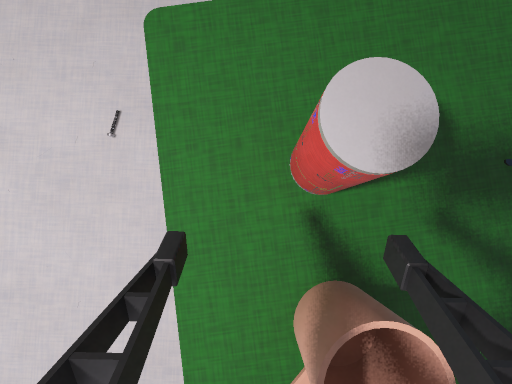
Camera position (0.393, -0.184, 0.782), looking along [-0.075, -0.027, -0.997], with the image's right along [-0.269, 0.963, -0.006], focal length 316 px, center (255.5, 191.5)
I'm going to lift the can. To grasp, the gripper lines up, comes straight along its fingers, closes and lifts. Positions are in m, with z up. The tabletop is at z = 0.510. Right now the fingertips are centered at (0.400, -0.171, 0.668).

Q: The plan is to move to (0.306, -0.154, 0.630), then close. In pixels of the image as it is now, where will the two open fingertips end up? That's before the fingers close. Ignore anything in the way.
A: (292, 62) and (434, 64)

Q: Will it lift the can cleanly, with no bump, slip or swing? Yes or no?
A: No

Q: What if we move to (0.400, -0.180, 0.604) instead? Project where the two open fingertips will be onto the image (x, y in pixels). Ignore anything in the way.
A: (198, 230) and (324, 232)

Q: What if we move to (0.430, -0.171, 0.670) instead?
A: (160, 330) and (365, 334)
